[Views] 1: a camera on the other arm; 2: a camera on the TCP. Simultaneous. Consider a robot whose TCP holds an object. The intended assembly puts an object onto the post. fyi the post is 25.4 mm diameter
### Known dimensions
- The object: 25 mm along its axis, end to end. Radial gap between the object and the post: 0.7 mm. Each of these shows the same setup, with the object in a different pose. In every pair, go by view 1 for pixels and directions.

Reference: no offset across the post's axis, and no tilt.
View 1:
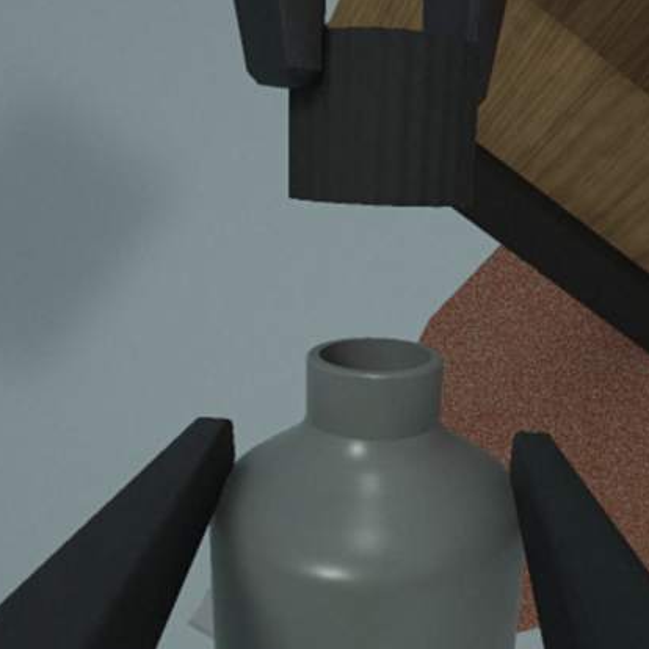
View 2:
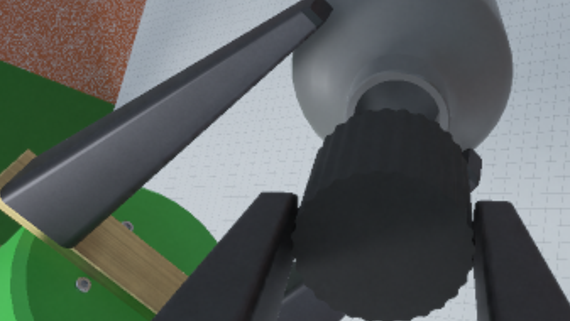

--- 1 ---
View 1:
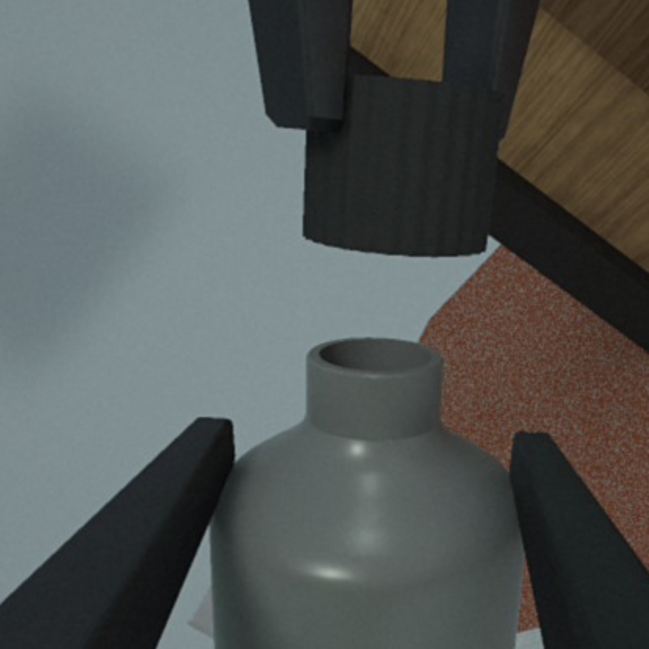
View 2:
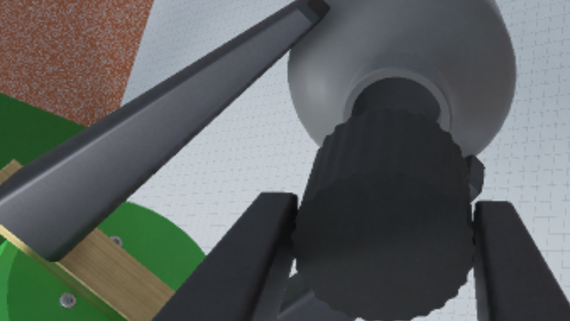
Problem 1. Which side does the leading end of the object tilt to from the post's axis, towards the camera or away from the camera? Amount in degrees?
Away, 2°
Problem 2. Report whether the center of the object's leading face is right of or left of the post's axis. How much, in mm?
Right, 3 mm
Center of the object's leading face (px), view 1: (394,240)

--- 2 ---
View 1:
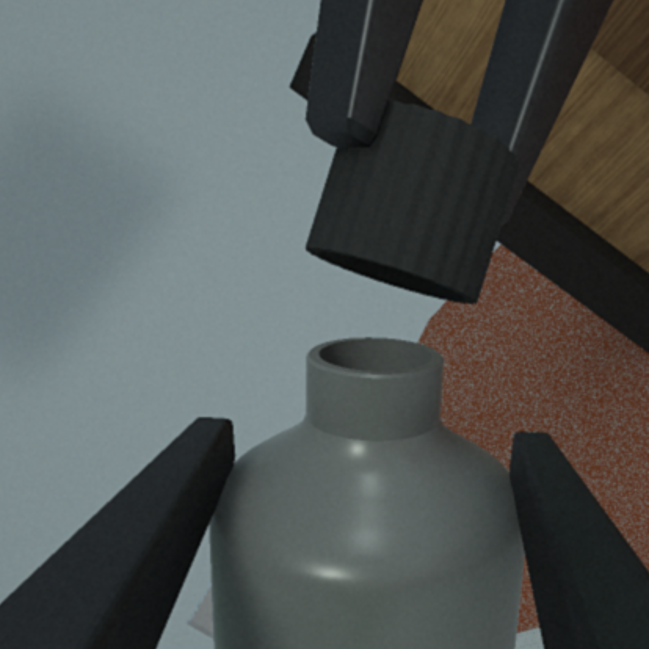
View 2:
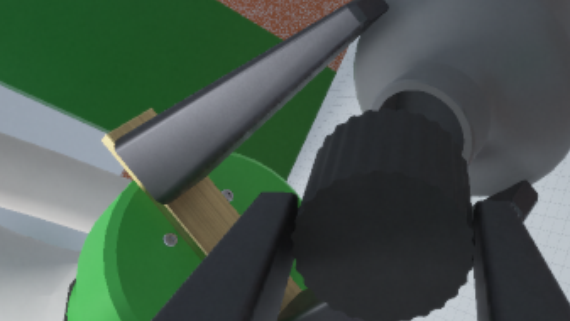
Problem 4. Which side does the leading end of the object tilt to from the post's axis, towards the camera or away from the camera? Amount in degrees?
Towards, 15°
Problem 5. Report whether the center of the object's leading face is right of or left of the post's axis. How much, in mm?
Right, 2 mm
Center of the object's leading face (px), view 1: (391,277)

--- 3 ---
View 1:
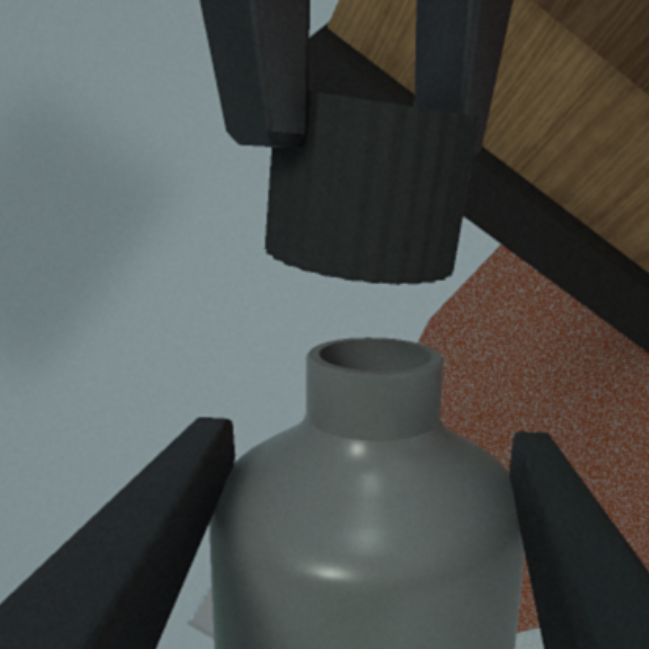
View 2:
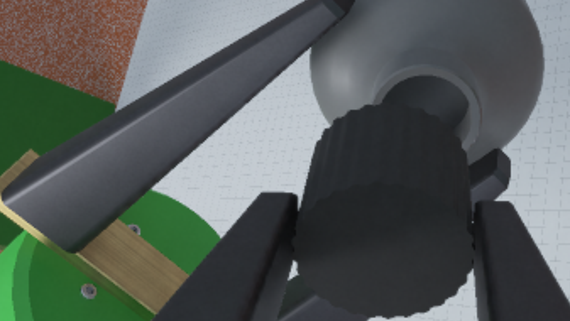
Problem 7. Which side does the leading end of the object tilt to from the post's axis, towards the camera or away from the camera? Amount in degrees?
Away, 5°
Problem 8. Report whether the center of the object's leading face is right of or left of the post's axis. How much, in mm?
Left, 3 mm
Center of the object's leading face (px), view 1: (360,257)

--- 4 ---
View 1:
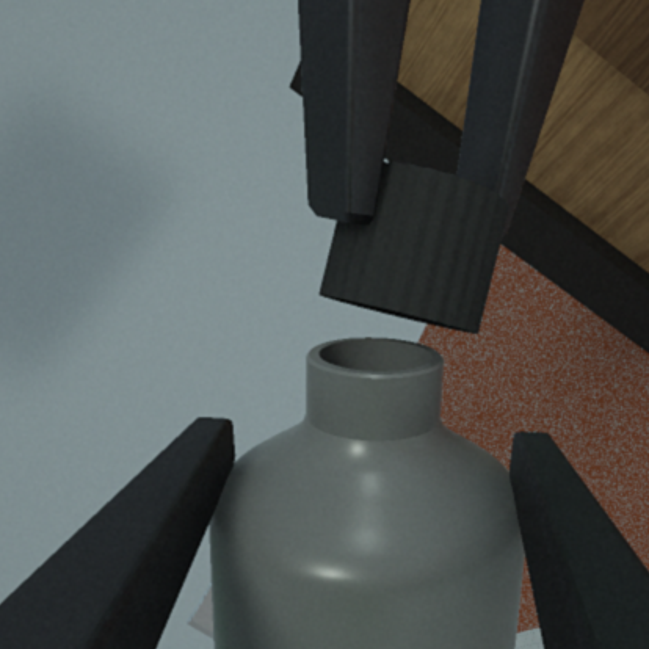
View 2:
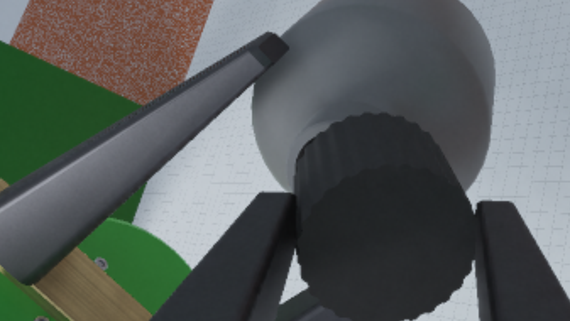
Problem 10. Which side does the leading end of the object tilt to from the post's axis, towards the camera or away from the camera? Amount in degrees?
Towards, 14°
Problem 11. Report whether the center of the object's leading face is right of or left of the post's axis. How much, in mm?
Right, 4 mm
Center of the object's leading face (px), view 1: (398,314)

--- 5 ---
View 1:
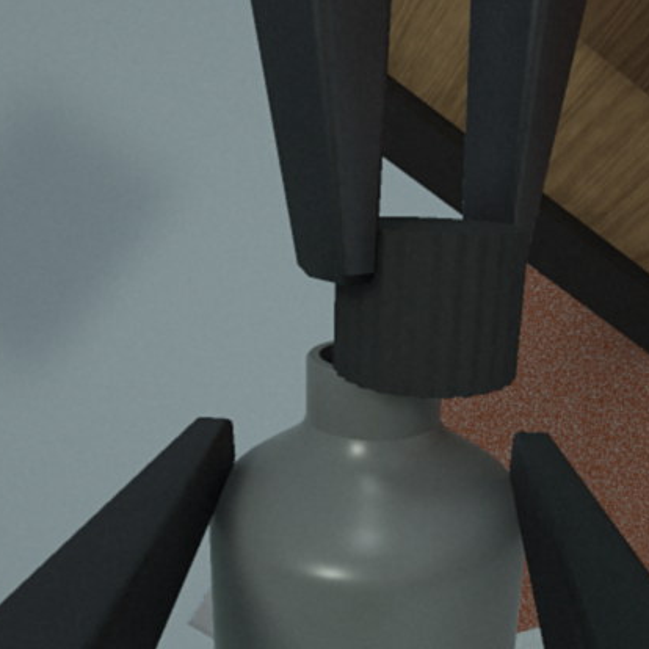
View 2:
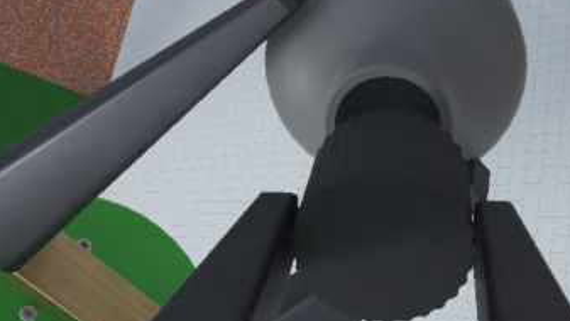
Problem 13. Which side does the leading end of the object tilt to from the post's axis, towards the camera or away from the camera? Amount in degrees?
0°
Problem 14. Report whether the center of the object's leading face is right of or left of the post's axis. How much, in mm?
Right, 9 mm
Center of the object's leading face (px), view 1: (424,367)
